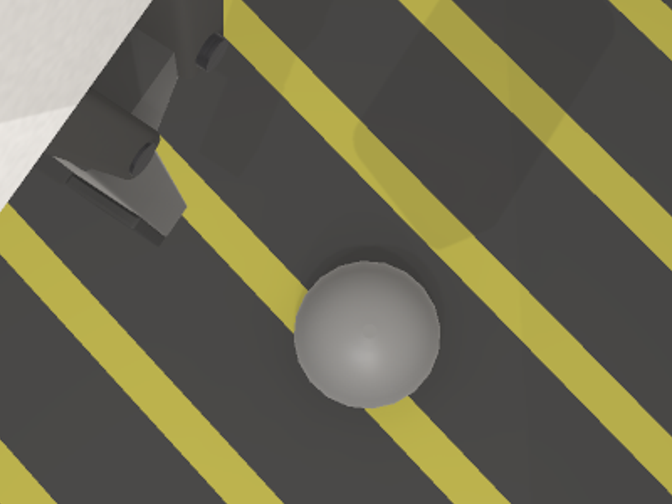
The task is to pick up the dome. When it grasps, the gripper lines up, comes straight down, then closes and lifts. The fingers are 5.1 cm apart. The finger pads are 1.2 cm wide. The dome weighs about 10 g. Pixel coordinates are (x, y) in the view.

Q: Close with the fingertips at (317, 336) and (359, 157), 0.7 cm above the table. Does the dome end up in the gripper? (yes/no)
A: no
